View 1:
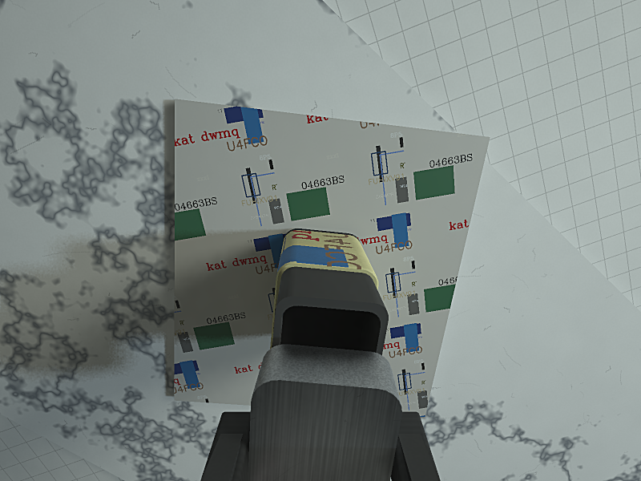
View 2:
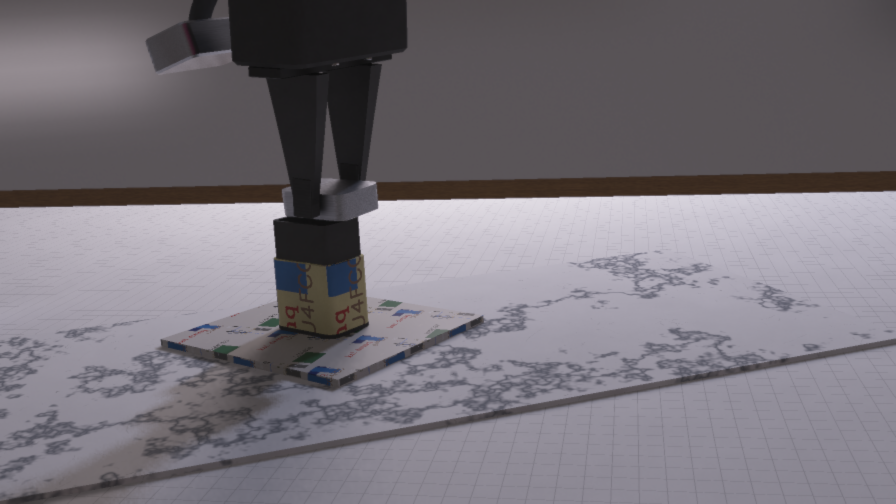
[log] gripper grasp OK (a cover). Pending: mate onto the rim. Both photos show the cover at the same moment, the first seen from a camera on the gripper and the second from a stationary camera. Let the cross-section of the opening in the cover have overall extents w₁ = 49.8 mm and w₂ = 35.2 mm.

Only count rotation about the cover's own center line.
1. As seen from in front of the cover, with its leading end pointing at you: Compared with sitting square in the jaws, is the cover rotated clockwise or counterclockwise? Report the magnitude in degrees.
counterclockwise, 4.9 deg
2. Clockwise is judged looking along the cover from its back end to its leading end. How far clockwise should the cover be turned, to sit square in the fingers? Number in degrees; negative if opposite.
-4.9
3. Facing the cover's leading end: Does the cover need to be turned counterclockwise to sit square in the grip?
no
